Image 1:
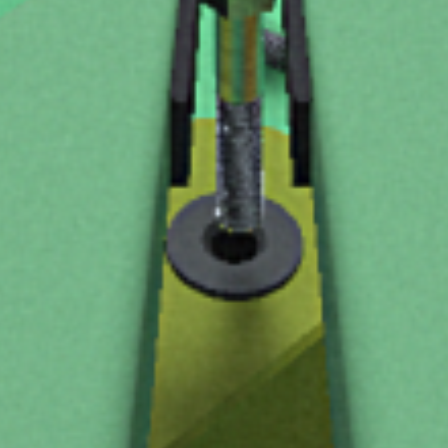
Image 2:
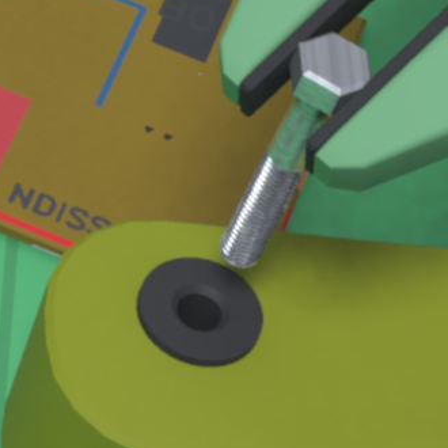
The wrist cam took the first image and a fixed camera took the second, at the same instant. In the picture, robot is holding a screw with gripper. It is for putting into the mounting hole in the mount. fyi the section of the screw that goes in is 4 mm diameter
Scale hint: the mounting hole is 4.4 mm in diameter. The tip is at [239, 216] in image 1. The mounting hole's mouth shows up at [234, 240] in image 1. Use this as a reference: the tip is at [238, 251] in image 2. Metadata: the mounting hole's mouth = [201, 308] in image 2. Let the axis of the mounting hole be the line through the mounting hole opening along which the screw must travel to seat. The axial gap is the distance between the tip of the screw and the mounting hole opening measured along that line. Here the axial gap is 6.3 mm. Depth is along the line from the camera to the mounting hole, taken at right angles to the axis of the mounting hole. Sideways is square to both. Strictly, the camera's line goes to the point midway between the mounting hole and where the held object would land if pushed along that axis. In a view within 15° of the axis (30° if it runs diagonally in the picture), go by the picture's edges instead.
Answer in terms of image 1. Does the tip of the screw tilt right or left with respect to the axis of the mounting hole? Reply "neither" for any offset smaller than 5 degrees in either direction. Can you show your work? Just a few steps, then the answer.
Tip at [239, 216]
20 mm back along its center line: [238, 41]
If it were straight, that would be at [249, 38]
The difference has a component of 10.0 px left
At about 12.61 px/mm, that's 10.0 / 12.61 = 0.8 mm
Its tail end leans asin(0.8 / 20) = 2° that way, so its tip points right
Answer: neither
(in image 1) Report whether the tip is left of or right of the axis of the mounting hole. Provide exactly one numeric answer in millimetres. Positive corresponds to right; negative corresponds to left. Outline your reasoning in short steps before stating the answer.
Tip at [239, 216], mounting hole at [234, 240]
Gap along the axis ≈ 6.3 mm
Pushed straight in, it lands at [236, 267]
Its miss has a component of 3.0 px right
Scale that way ≈ 11.48 px/mm
Offset = 3.0 / 11.48 = 0.3 mm
Answer: 0.3
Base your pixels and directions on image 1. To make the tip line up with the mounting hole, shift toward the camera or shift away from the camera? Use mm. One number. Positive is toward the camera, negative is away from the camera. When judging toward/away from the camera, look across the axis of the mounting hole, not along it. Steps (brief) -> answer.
Image 1: tip at [239, 216], mounting hole at [234, 240]
Image 2: tip at [238, 251], mounting hole at [201, 308]
Let g be the gap along the axis, d the offset away from image 1's camera, and s the offset to the right in image 1
s ≈ 0.3 mm
In image 1 it looks 2.0 mm out along the axis: 0.68 g + 0.73 d = 2.0
In image 2 it looks 6.2 mm out along the axis: 0.63 g - 0.7 d + 0.34 s = 6.2
Solving: g = 6.3 mm, d = -3.1 mm
Answer: -3.1
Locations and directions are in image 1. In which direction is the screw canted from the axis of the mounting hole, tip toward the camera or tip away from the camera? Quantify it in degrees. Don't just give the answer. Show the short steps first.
Tip at [239, 216]
20 mm back along its center line: [238, 41]
If it were straight, that would be at [249, 38]
The difference has a component of 3.4 px toward the camera
At about 8.41 px/mm, that's 3.4 / 8.41 = 0.4 mm
Its tail end leans asin(0.4 / 20) = 1° that way, so its tip points away from the camera
Answer: away, 1 degree
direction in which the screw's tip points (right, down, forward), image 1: [0.00, 0.81, 0.58]
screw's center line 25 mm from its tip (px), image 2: [324, 86]
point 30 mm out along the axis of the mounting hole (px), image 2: [286, 108]
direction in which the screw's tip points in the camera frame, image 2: [-0.18, 0.62, 0.77]
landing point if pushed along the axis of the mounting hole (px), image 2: [221, 290]
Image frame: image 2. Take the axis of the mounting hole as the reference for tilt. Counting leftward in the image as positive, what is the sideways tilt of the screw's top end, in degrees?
-3°
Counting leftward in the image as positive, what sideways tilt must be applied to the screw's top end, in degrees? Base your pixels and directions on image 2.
3°
